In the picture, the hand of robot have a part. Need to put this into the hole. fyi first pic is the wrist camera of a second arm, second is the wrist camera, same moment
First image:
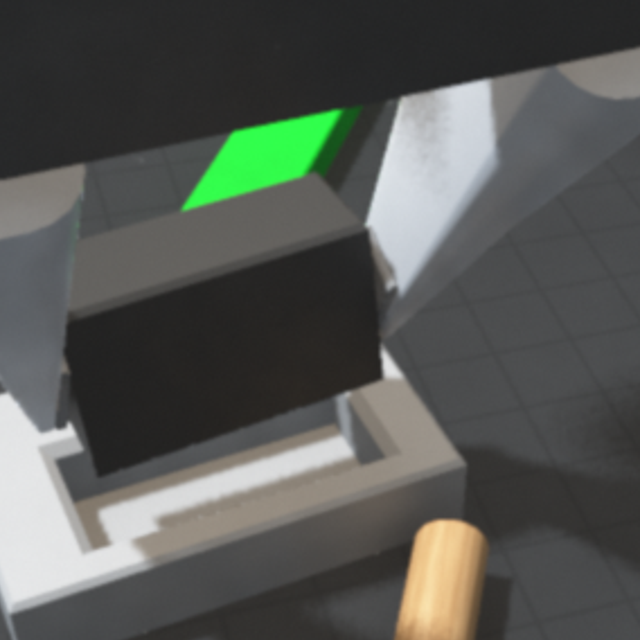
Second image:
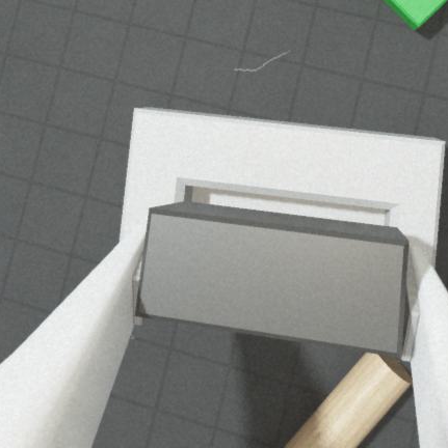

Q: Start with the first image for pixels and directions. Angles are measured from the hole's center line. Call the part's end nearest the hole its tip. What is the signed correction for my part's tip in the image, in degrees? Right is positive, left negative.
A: -5°
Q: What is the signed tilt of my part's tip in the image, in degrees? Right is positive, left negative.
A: 5°
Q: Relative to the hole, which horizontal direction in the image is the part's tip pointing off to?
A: Right
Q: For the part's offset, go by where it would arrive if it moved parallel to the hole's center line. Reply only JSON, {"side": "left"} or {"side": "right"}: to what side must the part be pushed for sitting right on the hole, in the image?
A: {"side": "left"}
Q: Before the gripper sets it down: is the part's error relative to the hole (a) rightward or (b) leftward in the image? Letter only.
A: a
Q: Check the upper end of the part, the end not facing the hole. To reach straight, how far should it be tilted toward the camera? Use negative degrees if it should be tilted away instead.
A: 5°
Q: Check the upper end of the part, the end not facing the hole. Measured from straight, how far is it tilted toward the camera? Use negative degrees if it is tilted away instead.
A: -5°
